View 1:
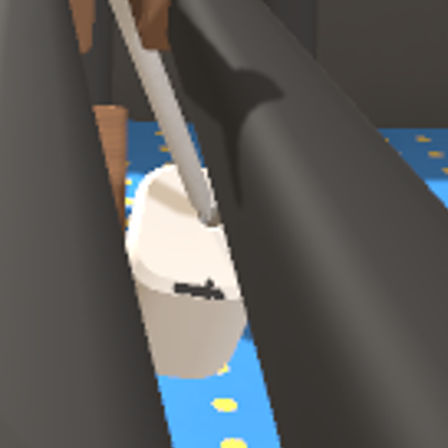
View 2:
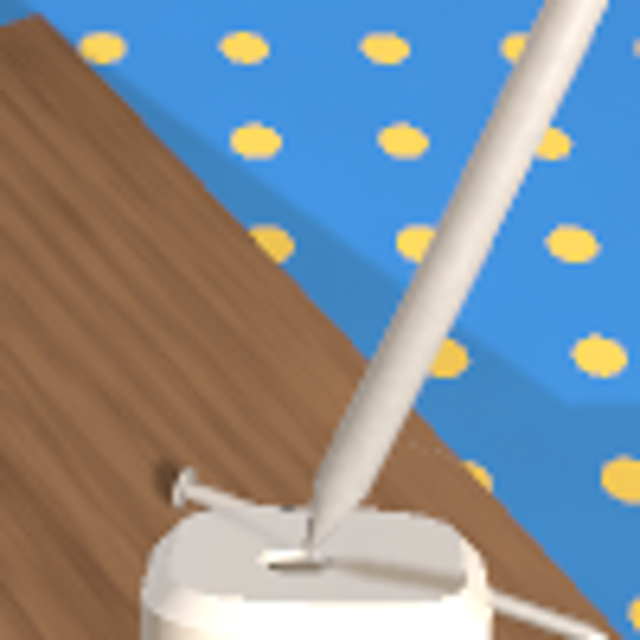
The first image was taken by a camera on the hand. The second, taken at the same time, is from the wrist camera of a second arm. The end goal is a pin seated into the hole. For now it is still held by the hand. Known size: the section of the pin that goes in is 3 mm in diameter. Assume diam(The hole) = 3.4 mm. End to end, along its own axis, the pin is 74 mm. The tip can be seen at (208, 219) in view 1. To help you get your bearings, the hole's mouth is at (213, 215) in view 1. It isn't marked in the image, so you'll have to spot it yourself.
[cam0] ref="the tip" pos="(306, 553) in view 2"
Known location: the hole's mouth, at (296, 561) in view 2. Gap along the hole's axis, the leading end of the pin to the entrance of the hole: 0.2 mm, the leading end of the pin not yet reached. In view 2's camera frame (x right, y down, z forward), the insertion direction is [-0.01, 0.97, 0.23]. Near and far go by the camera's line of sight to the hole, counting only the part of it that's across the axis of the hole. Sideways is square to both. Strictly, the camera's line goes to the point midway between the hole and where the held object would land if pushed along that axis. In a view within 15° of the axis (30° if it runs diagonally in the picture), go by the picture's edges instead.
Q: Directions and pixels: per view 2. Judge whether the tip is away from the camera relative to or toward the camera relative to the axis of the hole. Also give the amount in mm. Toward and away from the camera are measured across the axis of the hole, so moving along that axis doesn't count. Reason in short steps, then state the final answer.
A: View 2: tip at (306, 553), hole at (296, 561)
View 1: tip at (208, 219), hole at (213, 215)
Let g be the gap along the axis, d the offset away from view 2's camera, and s the offset to the right in view 2
s ≈ 0.5 mm
In view 2 it looks 0.5 mm out along the axis: 0.95 g + 0.3 d = 0.5
In view 1 it looks -0.6 mm out along the axis: 0.55 g - 0.83 d - 0.12 s = -0.6
Solving: g = 0.3 mm, d = 0.8 mm
Answer: away, 0.8 mm
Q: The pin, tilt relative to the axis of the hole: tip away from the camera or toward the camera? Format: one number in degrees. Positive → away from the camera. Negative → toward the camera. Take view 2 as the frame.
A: +5
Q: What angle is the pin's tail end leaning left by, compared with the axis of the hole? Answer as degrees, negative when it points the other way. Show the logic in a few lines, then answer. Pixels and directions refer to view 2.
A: Tip at (306, 553)
30 mm back along its center line: (544, 69)
If it were straight, that would be at (323, 12)
The difference has a component of 220.1 px right
At about 18.88 px/mm, that's 220.1 / 18.88 = 11.7 mm
Its tail end leans asin(11.7 / 30) = 23° that way, so its tip points left
Answer: -23
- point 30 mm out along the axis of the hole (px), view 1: (253, 77)
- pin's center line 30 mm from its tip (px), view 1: (148, 64)
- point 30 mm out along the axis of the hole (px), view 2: (313, 17)
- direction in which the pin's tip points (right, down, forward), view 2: [-0.38, 0.86, 0.34]
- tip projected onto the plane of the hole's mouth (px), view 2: (306, 557)
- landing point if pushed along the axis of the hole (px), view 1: (208, 220)
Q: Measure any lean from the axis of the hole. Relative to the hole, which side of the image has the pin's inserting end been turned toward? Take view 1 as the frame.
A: Right
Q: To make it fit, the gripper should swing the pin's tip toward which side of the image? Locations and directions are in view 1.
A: Left
